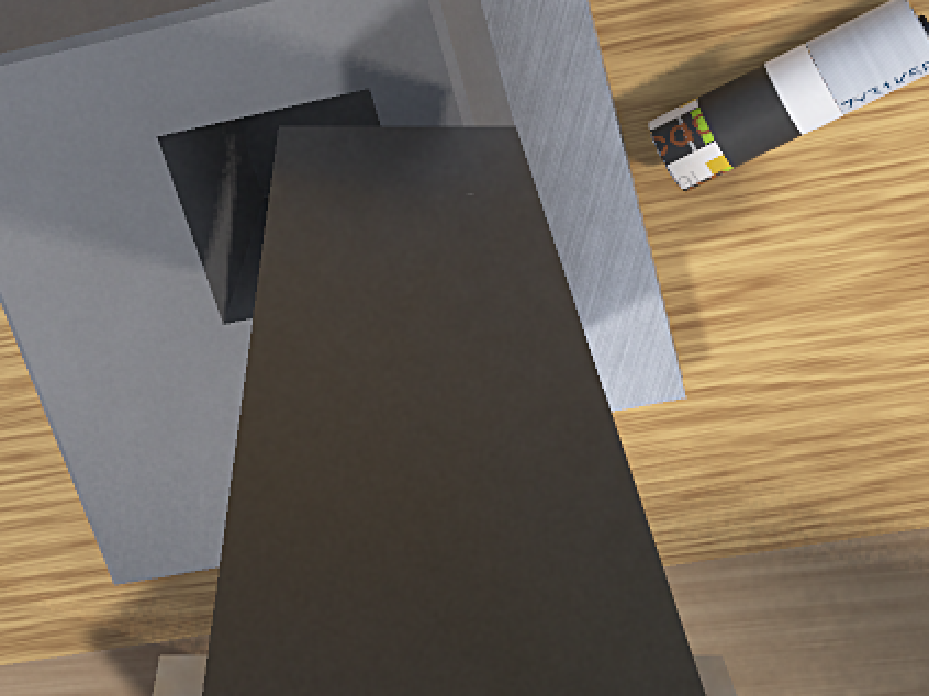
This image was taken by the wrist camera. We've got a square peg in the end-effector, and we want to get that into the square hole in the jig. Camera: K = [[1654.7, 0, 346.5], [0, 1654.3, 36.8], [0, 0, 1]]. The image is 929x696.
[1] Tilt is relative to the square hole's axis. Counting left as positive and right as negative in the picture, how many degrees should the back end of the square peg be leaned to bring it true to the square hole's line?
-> 4°
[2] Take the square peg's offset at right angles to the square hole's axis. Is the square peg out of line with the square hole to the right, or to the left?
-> right
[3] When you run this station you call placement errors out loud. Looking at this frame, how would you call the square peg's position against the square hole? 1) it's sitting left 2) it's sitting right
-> 2
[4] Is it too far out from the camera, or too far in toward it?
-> Too far in toward the camera, 7 mm.
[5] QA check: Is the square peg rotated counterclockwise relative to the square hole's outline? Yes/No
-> No
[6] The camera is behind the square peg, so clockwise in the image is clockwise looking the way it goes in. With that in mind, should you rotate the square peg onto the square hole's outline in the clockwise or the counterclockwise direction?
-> Rotate it in the counterclockwise direction.
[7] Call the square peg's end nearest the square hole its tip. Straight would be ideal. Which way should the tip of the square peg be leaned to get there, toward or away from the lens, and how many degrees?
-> Toward the lens, 8°
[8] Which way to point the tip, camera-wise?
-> Toward the camera.
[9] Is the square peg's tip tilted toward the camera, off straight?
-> No.
